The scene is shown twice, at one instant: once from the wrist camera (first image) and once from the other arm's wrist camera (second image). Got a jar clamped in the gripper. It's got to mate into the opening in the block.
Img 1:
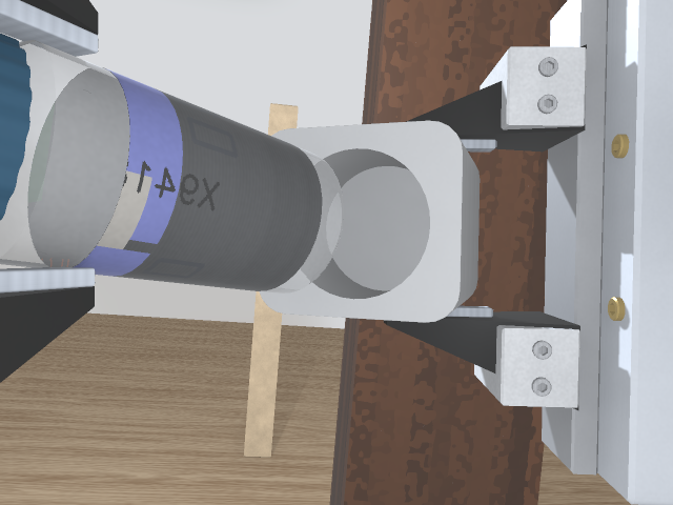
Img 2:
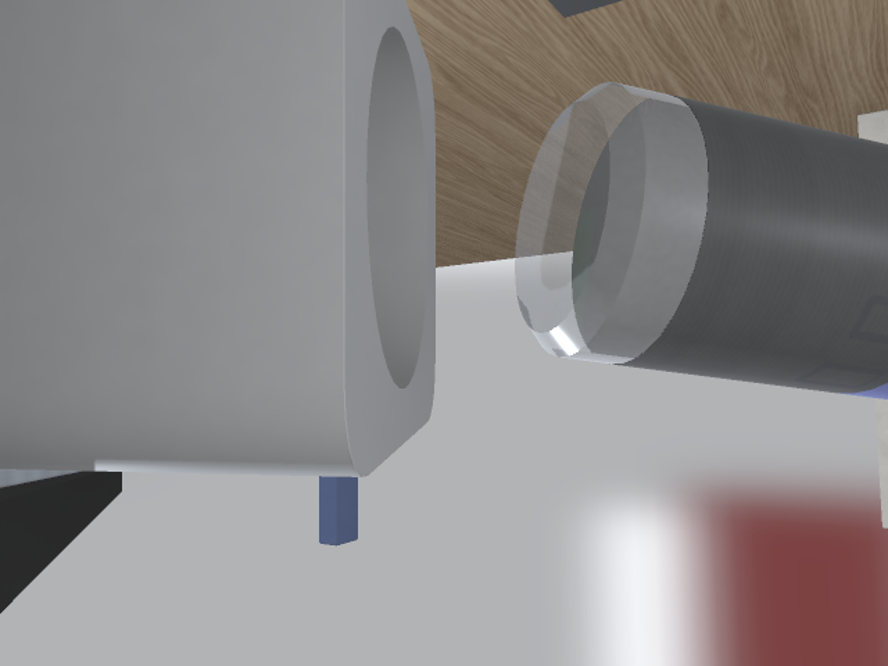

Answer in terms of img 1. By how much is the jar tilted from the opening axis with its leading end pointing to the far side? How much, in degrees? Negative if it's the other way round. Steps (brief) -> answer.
Leading end at [295, 223]
30 mm back along its center line: [146, 186]
If it were straight, that would be at [201, 212]
The difference has a component of 68.1 px to the far side
At about 6.36 px/mm, that's 68.1 / 6.36 = 10.7 mm
Its rear end leans asin(10.7 / 30) = 21° that way, so its leading end points to the near side
Answer: -21
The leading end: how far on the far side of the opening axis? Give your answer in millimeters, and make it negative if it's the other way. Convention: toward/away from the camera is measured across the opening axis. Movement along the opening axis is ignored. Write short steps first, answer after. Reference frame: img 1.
Img 1: leading end at [295, 223], opening at [355, 223]
Img 2: leading end at [555, 219], opening at [404, 214]
Let g be the gap along the axis, d the offset away from img 1's camera, and s the offset downward in img 1
s ≈ 1.4 mm
In img 1 it looks 10.7 mm out along the axis: 0.3 g + 0.95 d - 0.02 s = 10.7
In img 2 it looks 14.1 mm out along the axis: 0.99 g + 0.16 d + 0.05 s = 14.1
Solving: g = 13.0 mm, d = 7.2 mm
Answer: +7.2
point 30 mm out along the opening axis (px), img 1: [294, 214]
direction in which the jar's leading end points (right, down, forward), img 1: [0.63, 0.13, 0.77]
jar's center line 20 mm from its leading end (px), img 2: [741, 251]
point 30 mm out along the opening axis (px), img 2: [770, 207]
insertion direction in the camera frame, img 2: [-0.99, 0.00, 0.11]
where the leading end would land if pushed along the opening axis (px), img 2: [417, 221]
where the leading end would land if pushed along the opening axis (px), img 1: [320, 226]
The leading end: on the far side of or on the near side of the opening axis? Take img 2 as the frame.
far side
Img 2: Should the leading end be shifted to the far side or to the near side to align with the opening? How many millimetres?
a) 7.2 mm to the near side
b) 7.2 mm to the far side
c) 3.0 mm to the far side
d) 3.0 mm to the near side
a
